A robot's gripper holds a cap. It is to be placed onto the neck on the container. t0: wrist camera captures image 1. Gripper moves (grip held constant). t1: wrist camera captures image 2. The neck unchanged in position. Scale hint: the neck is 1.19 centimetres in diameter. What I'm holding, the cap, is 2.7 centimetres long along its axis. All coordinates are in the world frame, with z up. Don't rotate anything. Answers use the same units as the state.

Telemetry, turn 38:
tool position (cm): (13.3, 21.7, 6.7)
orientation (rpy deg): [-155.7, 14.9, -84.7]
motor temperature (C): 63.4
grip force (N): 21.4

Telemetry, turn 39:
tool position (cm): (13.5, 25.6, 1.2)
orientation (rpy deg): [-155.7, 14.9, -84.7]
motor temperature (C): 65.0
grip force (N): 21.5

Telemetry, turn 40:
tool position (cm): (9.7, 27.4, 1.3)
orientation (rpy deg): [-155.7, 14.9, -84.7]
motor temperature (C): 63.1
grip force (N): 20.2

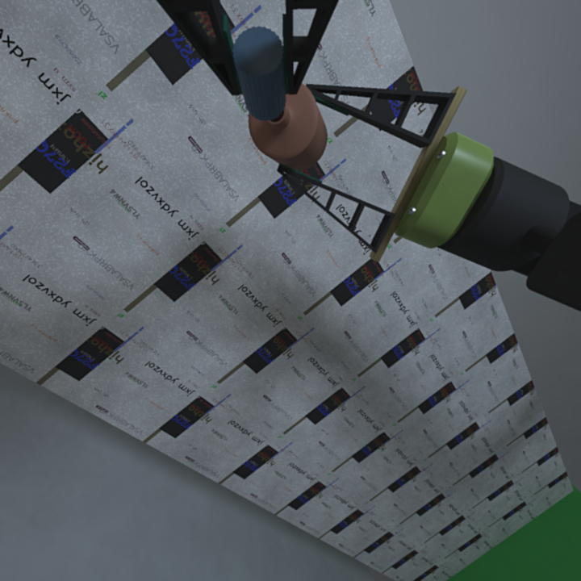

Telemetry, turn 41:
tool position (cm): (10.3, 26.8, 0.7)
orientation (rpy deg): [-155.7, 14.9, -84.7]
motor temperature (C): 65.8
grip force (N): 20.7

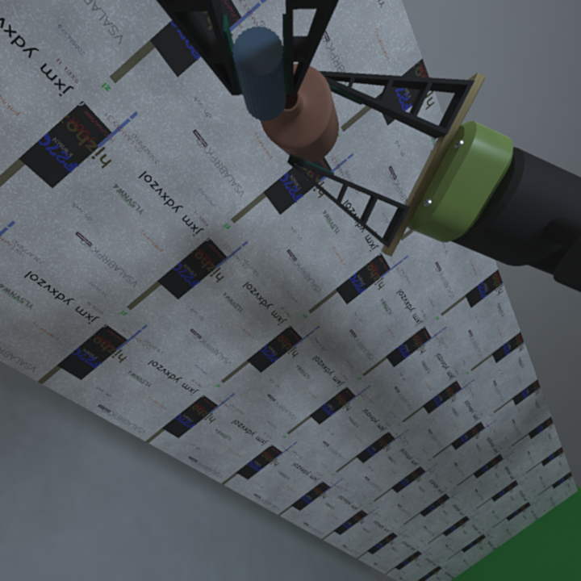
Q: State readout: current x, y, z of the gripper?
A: (10.3, 26.8, 0.7)
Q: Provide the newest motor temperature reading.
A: 65.8 C
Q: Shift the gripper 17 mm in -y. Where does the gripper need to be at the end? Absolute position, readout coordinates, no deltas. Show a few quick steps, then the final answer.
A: Now at (10.3, 26.8, 0.7)
Move by (0.0, -1.7, 0.0)
x: 10.3 + 0.0 = 10.3
y: 26.8 - 1.7 = 25.1
z: 0.7 + 0.0 = 0.7
Final answer: (10.3, 25.1, 0.7)
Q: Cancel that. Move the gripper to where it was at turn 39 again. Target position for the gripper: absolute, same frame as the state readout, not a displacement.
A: (13.5, 25.6, 1.2)
